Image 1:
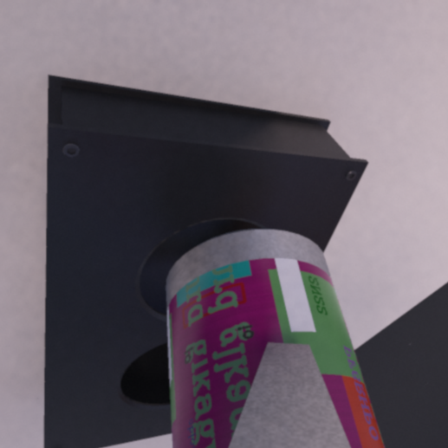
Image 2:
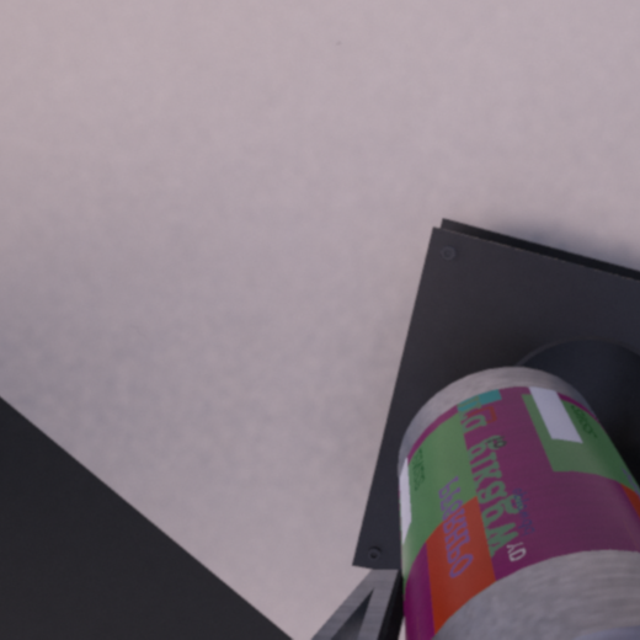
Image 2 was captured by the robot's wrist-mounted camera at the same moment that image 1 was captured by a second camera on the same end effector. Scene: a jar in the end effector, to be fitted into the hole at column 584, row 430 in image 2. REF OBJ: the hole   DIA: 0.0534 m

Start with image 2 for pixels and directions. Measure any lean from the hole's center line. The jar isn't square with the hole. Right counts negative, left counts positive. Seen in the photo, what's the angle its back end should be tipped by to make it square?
8°

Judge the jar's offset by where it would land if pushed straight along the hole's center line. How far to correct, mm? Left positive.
-23 mm

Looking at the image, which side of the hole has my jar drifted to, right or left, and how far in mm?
Left, 23 mm

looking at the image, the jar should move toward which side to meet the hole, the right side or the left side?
the right side

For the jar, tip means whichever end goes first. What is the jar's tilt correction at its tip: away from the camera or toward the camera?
The tip needs 11° away from the camera.

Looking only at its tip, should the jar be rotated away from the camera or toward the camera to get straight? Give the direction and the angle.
Away from the camera, 11°

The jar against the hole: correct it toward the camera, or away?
away
